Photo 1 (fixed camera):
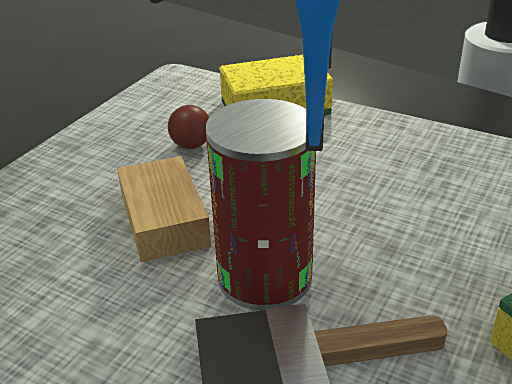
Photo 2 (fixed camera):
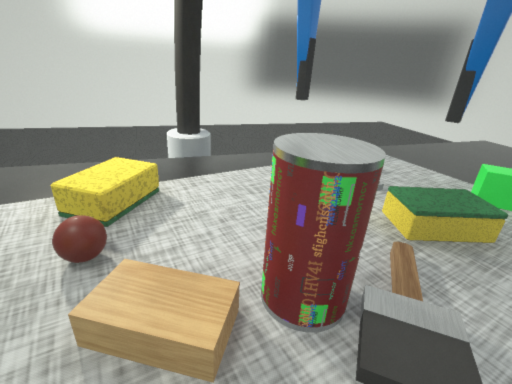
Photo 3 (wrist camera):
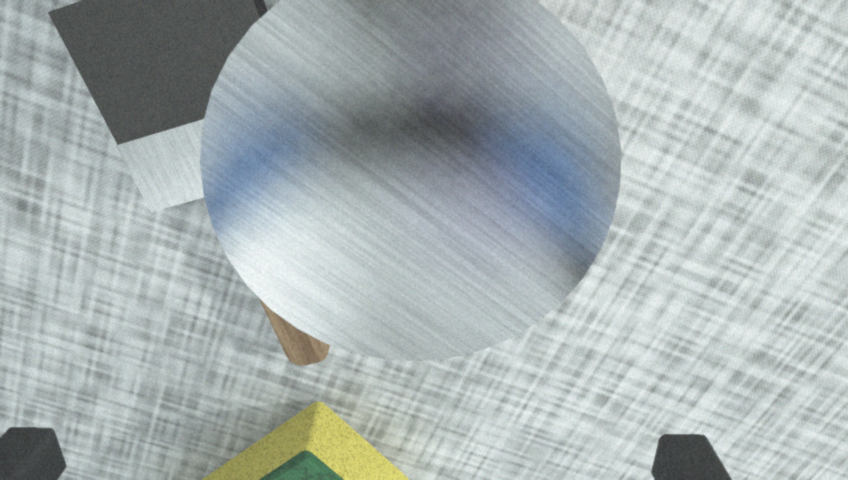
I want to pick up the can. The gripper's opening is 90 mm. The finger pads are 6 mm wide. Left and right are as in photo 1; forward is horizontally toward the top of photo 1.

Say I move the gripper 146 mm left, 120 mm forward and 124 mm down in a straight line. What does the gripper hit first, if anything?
The can
